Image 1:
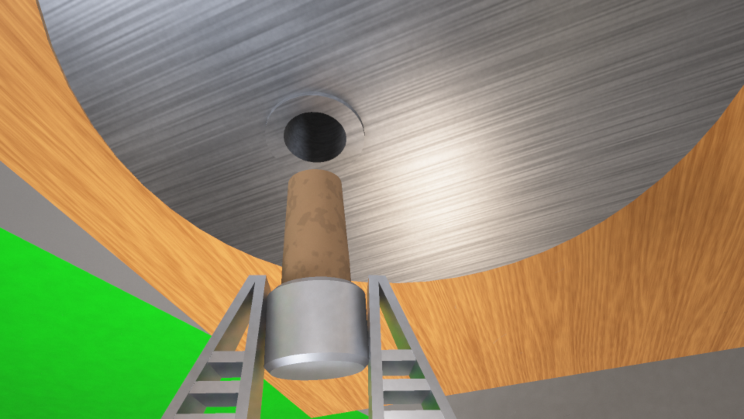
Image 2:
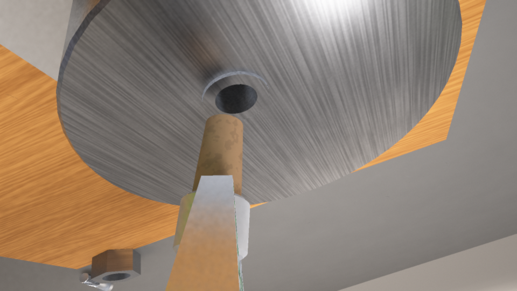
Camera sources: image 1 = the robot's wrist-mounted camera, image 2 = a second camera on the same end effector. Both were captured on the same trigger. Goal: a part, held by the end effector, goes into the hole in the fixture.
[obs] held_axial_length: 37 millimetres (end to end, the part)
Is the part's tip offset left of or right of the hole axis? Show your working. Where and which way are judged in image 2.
Tip at (224, 125), hole at (236, 99)
Gap along the axis ≈ 9.0 mm
Pushed straight in, it lands at (220, 102)
Its miss has a component of 16.4 px left
Scale that way ≈ 3.21 px/mm
Offset = 16.4 / 3.21 = 5.1 mm
So: left
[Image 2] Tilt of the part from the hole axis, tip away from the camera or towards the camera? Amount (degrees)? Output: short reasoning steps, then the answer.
Tip at (224, 125)
10 mm back along its center line: (221, 154)
If it were straight, that would be at (229, 153)
The difference has a component of 0.7 px away from the camera
At about 1.93 px/mm, that's 0.7 / 1.93 = 0.4 mm
Its rear end leans asin(0.4 / 10) = 2° that way, so its tip points towards the camera
So: towards, 2°
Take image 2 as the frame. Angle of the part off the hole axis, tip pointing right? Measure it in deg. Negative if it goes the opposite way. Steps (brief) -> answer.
Tip at (224, 125)
10 mm back along its center line: (221, 154)
If it were straight, that would be at (229, 153)
The difference has a component of 8.8 px left
At about 3.6 px/mm, that's 8.8 / 3.6 = 2.4 mm
Its rear end leans asin(2.4 / 10) = 14° that way, so its tip points right
So: 14
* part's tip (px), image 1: (315, 184)
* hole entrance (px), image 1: (315, 138)
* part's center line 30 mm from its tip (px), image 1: (317, 327)
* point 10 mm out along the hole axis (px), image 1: (312, 169)
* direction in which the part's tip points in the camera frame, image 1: [-0.07, -0.86, 0.50]
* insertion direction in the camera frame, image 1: [-0.03, -0.72, 0.70]
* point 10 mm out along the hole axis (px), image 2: (242, 124)
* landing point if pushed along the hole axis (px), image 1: (317, 157)
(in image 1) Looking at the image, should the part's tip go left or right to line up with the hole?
left
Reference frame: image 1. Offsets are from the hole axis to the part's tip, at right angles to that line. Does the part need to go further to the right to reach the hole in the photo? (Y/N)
N
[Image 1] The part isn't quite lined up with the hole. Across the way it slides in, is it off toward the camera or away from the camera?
away
